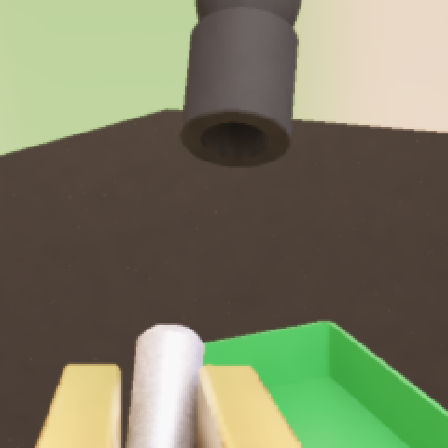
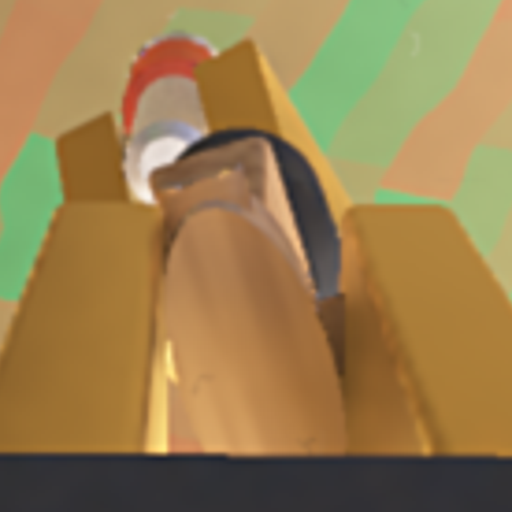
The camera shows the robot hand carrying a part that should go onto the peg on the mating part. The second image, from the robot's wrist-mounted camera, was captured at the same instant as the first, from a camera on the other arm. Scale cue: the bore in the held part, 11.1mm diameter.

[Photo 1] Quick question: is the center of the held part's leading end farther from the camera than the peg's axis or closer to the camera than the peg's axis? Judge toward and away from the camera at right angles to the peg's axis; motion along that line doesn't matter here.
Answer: Closer
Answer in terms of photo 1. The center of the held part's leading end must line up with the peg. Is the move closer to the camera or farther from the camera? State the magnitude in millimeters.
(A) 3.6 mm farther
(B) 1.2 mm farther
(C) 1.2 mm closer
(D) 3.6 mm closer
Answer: A
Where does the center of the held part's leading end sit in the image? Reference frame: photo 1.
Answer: (235, 141)
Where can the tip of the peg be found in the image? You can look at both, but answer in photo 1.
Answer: (172, 332)
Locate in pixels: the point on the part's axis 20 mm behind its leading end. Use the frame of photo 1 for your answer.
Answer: (245, 31)
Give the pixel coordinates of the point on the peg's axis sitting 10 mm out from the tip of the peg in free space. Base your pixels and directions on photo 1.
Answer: (178, 273)
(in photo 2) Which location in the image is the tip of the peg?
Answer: (169, 166)
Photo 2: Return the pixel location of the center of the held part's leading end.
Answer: (240, 212)
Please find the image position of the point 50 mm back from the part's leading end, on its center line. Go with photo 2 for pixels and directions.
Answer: (250, 314)
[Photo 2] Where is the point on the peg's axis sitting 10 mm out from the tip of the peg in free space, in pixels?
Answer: (167, 179)
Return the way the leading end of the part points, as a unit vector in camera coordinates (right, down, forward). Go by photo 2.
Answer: [0.00, -0.24, 0.97]
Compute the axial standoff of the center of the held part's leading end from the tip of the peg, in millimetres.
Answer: 32.0 mm
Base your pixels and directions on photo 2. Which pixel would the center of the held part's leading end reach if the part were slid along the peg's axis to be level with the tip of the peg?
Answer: (236, 167)
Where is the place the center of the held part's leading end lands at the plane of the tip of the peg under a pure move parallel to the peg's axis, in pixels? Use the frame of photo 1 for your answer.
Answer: (218, 328)
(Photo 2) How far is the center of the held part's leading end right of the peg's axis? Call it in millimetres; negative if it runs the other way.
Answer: 7.9
